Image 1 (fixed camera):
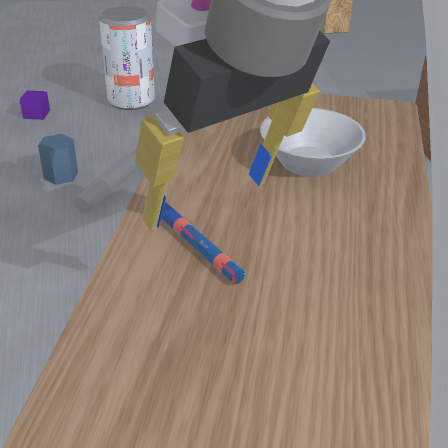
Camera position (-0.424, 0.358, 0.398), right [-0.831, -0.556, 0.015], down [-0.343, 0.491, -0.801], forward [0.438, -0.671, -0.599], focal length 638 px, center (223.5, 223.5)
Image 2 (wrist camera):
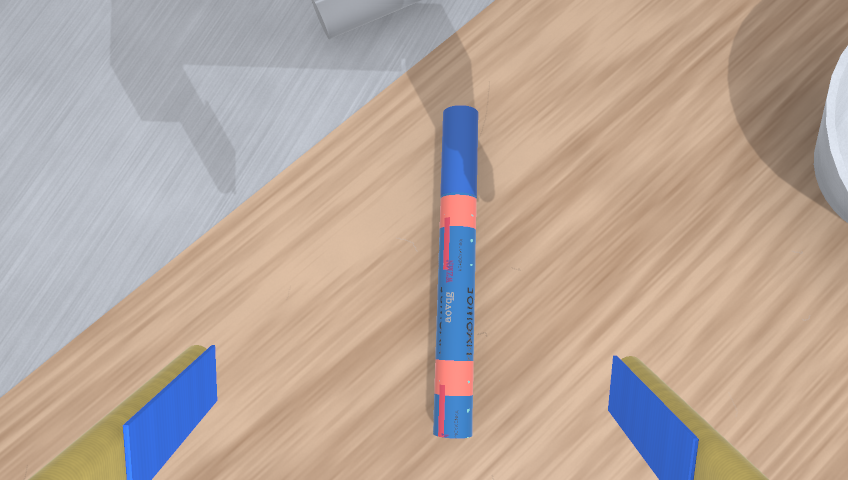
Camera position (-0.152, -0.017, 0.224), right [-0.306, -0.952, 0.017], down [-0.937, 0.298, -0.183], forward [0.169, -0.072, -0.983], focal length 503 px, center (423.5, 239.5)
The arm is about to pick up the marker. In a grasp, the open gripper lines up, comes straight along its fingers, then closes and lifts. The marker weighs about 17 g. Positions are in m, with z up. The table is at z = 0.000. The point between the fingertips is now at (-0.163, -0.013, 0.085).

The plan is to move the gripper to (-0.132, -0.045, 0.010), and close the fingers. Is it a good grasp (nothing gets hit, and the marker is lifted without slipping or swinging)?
Yes
